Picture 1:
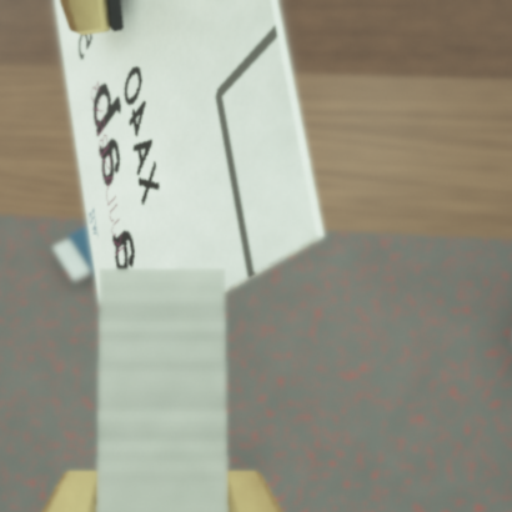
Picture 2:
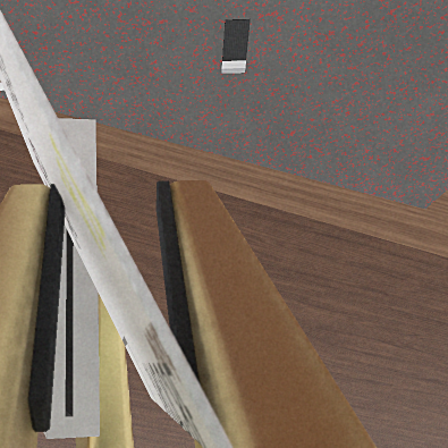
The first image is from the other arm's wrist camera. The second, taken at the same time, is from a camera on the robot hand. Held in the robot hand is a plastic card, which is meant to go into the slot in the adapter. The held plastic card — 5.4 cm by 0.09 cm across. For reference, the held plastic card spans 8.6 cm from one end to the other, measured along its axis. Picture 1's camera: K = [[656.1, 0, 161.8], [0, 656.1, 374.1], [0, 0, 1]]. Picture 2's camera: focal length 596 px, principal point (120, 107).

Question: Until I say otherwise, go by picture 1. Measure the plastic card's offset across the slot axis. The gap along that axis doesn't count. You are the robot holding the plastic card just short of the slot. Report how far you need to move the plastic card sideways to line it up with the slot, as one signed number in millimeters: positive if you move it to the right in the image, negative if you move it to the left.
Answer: -4 mm
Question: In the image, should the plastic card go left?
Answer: Yes
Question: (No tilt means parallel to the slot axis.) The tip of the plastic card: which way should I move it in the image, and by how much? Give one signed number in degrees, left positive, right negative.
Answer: 9°
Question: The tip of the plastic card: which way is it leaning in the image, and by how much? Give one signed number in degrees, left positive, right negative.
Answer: -9°
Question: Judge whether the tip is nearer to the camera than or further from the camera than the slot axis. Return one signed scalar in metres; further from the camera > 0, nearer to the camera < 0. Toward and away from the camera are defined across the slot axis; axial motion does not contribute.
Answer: 0.000
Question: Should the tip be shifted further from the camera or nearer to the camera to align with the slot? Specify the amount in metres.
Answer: 0.000 m
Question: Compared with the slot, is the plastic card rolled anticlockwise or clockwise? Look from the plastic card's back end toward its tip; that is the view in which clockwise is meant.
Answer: Anticlockwise
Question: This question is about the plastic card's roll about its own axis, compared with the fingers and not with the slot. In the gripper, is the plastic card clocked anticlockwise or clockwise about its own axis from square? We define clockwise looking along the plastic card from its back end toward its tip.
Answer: Anticlockwise
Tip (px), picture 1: (186, 314)
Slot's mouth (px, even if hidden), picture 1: (155, 338)
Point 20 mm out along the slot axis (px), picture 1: (155, 191)
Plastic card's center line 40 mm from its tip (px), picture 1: (139, 35)
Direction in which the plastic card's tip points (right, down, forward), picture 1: [0.16, 0.98, -0.13]
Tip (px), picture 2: (90, 271)
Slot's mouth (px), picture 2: (69, 273)
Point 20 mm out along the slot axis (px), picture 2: (79, 257)
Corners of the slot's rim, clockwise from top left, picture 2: (67, 155), (73, 155), (73, 411), (65, 412)
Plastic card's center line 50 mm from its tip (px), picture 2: (76, 217)
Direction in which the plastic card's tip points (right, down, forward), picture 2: [-0.01, 0.39, 0.92]
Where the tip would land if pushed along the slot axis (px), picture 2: (88, 273)
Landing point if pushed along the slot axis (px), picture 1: (186, 338)
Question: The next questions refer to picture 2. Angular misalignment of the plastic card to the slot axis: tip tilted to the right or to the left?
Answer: Right
